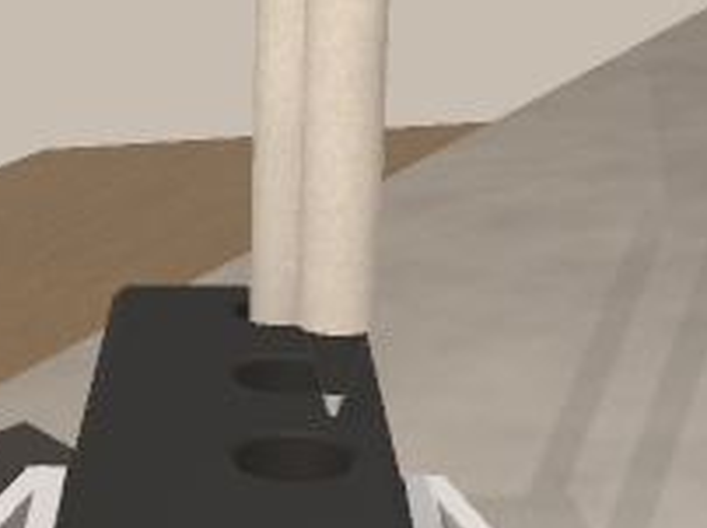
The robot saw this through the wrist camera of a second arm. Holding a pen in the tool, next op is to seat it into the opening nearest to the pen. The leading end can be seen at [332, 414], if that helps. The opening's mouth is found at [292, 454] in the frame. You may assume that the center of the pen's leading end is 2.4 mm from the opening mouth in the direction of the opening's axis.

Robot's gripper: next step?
Move the pen 0.4 cm to the left and 0.4 cm toward the viewer. Then slide it straight in.
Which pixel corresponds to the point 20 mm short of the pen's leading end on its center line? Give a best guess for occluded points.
[339, 209]
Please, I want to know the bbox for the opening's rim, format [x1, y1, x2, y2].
[232, 431, 354, 479]
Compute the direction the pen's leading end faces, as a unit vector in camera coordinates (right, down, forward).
[0.01, 0.95, 0.31]
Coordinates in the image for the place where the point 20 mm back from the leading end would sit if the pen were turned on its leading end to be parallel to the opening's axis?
[339, 209]
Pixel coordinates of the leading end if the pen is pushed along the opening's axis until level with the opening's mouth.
[331, 437]
